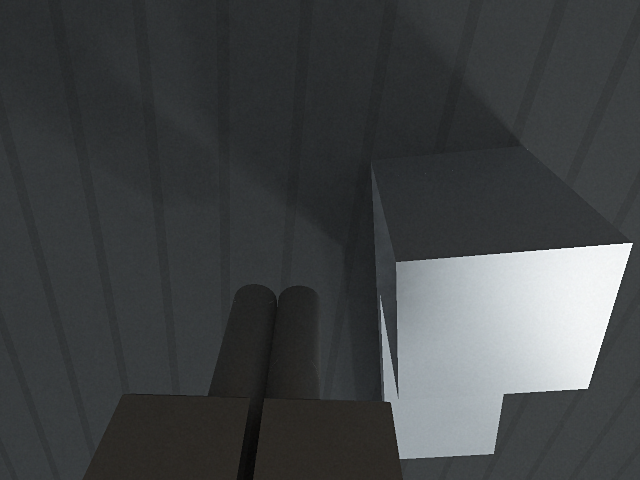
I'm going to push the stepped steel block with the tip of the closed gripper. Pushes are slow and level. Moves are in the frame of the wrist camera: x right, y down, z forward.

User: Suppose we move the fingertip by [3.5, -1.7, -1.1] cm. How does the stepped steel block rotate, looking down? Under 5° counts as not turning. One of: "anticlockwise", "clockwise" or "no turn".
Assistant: clockwise
